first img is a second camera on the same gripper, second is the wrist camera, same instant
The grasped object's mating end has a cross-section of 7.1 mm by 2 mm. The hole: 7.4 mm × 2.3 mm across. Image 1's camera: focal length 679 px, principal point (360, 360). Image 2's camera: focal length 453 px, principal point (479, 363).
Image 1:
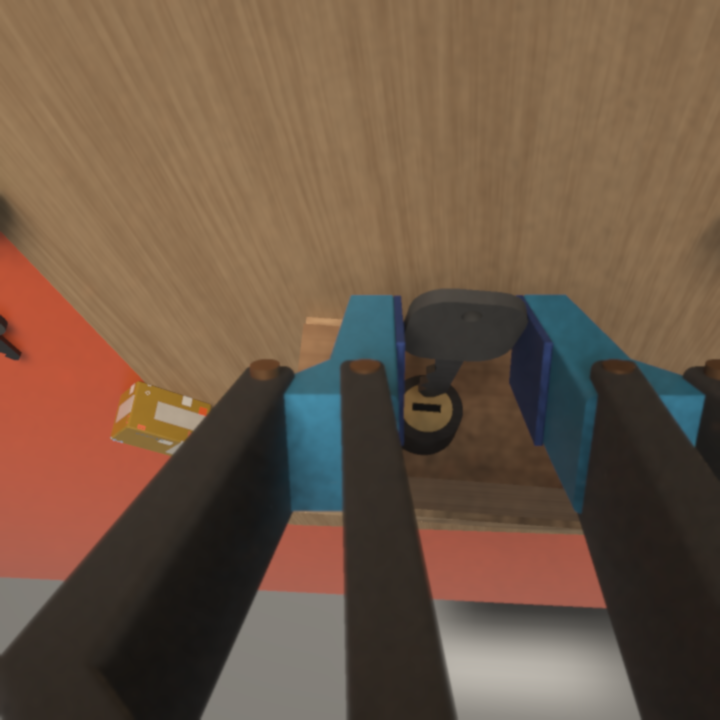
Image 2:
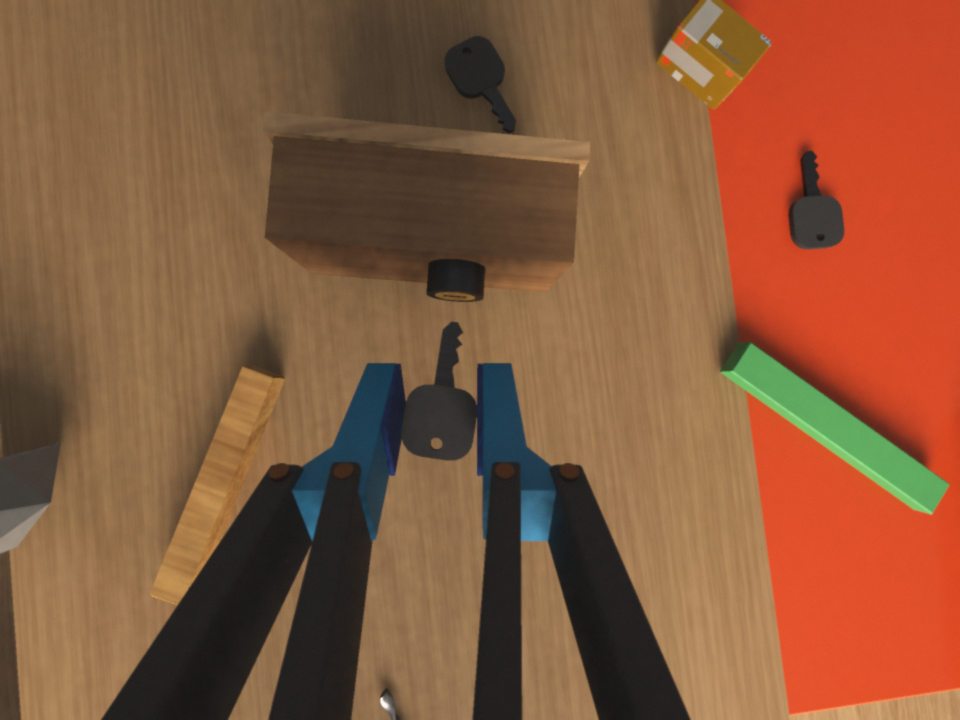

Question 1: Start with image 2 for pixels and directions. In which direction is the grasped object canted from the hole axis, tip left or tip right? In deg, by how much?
Right, 5 degrees
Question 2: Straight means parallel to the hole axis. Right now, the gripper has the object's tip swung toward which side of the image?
Right
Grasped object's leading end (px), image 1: (428, 393)
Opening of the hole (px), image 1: (426, 407)
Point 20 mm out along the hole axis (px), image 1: (437, 373)
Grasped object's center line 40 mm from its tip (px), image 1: (471, 308)
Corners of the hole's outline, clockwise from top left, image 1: (412, 402), (441, 404), (441, 412), (412, 410)
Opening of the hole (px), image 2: (455, 296)
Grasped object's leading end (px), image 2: (455, 322)
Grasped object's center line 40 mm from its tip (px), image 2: (436, 444)
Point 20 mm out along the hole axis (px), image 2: (450, 357)
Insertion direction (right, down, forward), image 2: [0.07, -1.00, 0.05]
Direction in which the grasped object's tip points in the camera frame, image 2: [0.15, -0.99, 0.05]
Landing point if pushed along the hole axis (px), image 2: (456, 296)
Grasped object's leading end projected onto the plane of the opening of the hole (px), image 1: (424, 407)
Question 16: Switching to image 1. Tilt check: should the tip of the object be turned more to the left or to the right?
right
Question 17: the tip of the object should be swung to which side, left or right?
right
